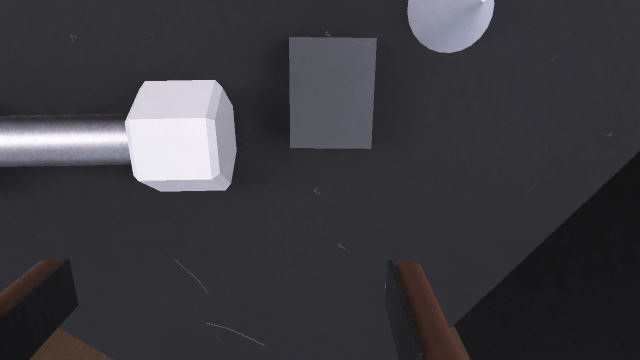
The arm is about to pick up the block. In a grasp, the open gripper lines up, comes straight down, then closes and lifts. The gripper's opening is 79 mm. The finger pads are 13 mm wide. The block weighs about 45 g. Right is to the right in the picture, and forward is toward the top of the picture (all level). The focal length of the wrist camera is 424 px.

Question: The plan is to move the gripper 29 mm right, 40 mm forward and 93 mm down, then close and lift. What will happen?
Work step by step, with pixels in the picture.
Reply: Open fingertips: (242, 84) and (425, 85)
Their height above the table: 33 mm
Way in: clear.
Between the pads: nothing. They close 6 mm short of it.
Answer: The fingers miss it, and close on air.

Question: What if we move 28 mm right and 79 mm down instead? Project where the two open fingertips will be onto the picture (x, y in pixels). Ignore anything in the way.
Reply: (240, 182) and (423, 182)

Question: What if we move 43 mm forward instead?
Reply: (39, 113) and (395, 114)
